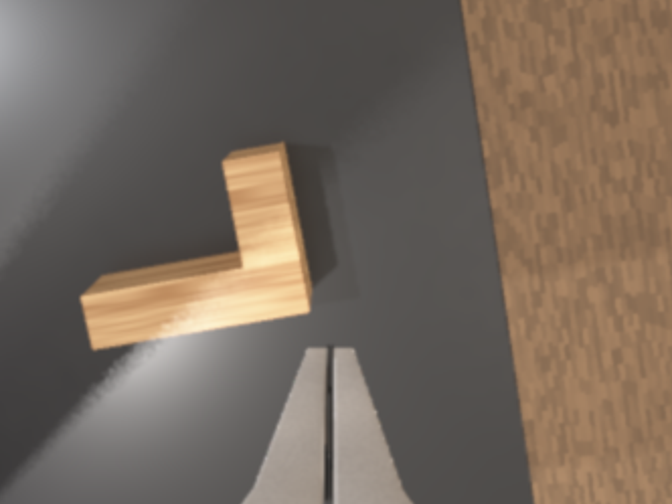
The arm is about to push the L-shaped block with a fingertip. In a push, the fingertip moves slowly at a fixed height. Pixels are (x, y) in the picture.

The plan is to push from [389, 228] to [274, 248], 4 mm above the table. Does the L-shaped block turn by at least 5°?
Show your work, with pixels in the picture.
In the picture, it goes mostly left.
The center of mass is at [222, 263]. Projected to the push's height, it's at [225, 257].
The push's line passes through the center of mass.
Pushing left, through the center of mass, slides it with almost no turn.
Answer: No
